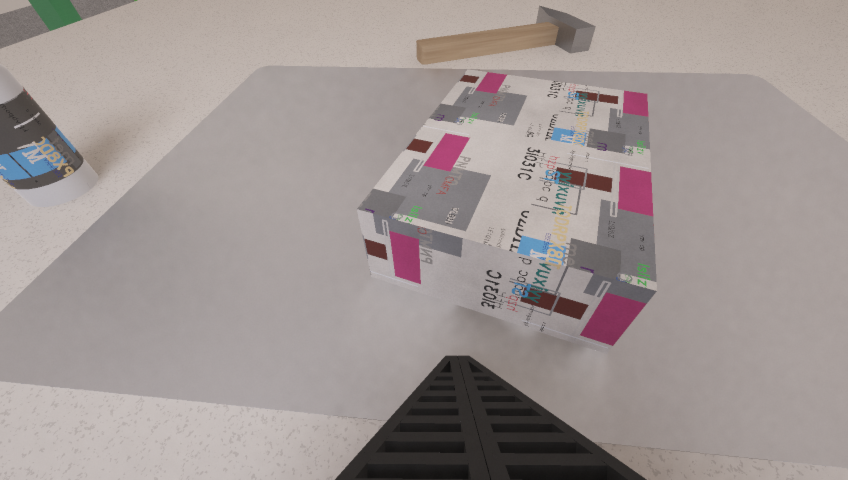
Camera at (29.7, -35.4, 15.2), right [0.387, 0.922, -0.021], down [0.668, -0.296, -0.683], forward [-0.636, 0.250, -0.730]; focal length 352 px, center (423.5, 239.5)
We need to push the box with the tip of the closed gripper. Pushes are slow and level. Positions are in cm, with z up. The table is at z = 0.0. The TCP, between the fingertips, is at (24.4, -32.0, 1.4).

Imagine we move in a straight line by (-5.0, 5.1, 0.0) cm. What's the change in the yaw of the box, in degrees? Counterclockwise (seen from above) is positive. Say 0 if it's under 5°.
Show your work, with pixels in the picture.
The push goes from (457, 360) to (501, 240).
In the picture, it goes mostly up.
The center of mass is at (520, 177). Projected to the push's height, it's at (517, 191).
The push's line passes through the center of mass.
Pushing up, through the center of mass, slides it with almost no turn.
Answer: 0

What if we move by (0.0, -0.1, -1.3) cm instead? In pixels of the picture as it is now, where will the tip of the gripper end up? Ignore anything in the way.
(453, 374)

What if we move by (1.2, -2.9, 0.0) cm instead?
(400, 421)

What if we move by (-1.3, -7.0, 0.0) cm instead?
(277, 400)

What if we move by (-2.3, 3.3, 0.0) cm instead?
(498, 290)
